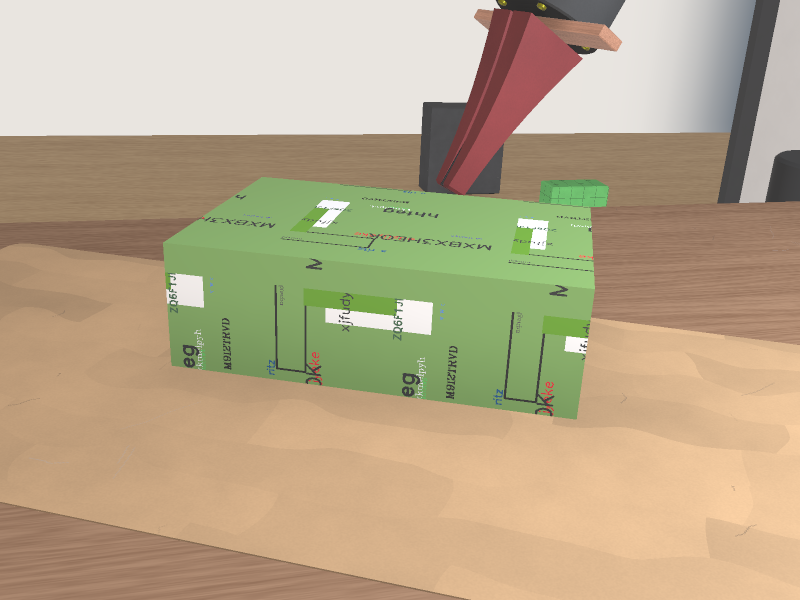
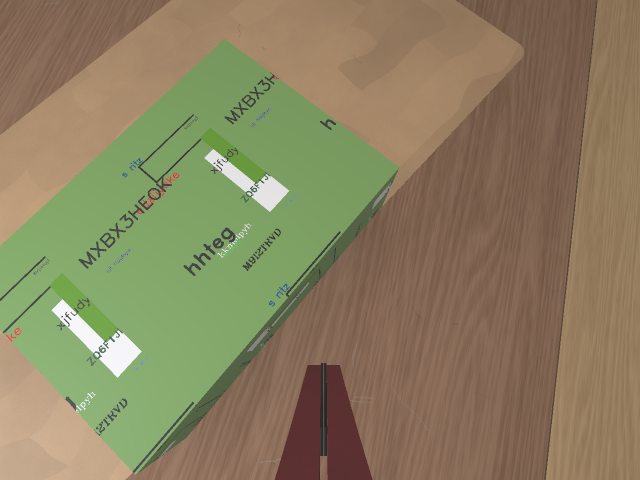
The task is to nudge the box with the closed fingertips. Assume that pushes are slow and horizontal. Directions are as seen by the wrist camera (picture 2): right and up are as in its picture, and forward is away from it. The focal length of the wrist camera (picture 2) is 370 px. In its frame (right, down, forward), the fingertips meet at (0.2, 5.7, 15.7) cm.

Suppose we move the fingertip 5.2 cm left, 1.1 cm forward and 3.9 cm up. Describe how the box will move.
It slides, and turns clockwise by about 10° (seen from above).

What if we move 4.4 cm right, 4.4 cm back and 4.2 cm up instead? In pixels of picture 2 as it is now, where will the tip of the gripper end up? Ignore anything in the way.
(469, 289)

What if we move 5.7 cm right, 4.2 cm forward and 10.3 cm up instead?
(429, 154)

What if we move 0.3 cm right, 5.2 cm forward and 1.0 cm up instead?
(327, 323)

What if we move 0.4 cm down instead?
(323, 384)
